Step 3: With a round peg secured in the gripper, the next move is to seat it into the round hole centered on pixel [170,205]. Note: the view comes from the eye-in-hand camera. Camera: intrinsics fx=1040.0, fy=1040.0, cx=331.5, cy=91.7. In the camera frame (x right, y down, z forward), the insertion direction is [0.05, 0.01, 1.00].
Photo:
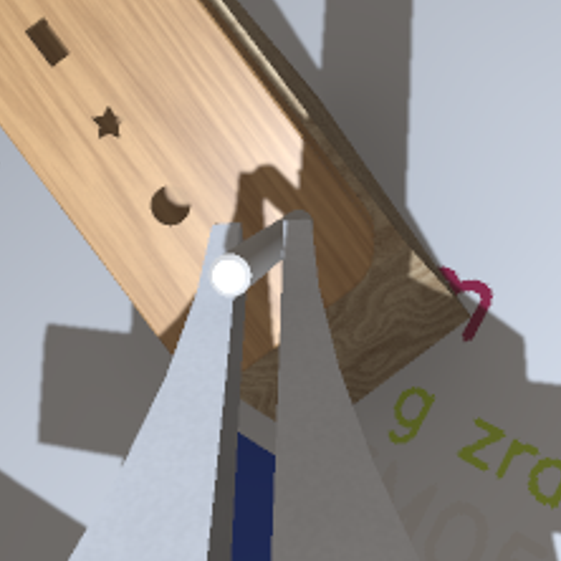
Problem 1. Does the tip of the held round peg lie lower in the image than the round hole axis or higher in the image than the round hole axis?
Lower
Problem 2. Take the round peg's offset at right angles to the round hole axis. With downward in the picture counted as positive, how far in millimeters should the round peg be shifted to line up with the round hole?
-2 mm
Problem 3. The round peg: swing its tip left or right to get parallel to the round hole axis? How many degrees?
Left, 5°
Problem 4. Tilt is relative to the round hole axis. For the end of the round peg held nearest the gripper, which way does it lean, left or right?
left
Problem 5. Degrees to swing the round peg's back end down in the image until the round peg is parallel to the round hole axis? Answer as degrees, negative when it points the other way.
0
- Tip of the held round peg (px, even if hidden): [299, 224]
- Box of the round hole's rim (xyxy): [150, 185, 190, 225]
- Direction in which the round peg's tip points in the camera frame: [0.13, 0.01, 0.99]
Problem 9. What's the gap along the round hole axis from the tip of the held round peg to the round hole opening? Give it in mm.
Hard to tell from nearly end-on: about 0 to 16 mm. A look from the side would help.
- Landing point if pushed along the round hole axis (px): [303, 218]
